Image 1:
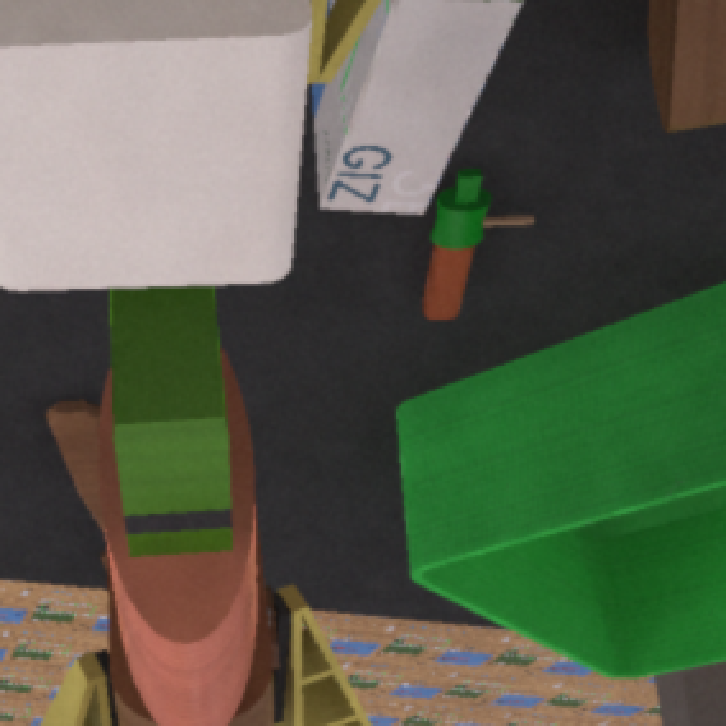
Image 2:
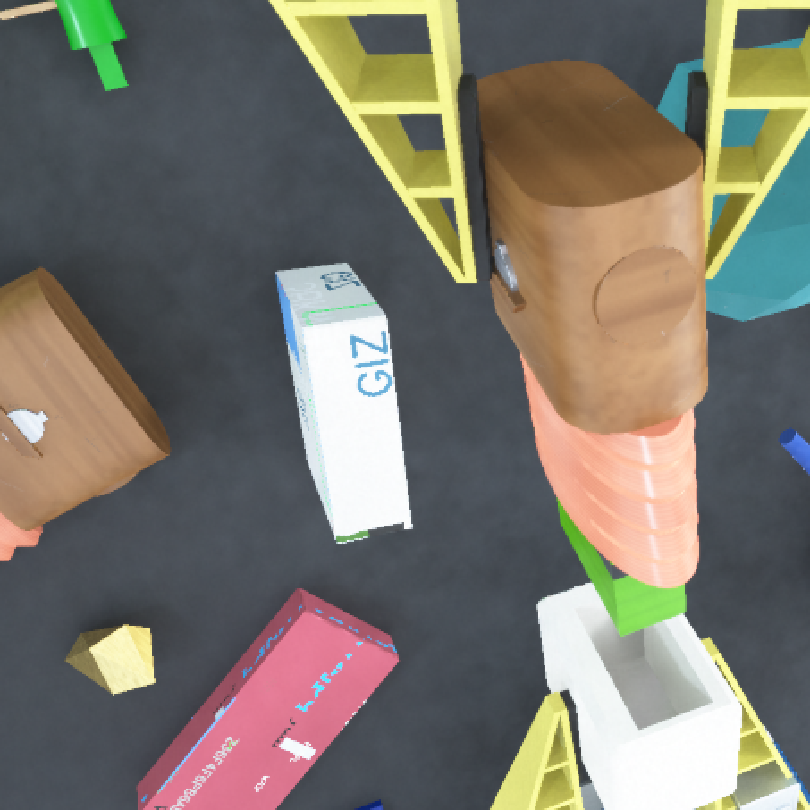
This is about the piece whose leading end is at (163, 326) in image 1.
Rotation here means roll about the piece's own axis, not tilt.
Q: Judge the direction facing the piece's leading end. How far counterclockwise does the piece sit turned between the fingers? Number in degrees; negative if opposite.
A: -21
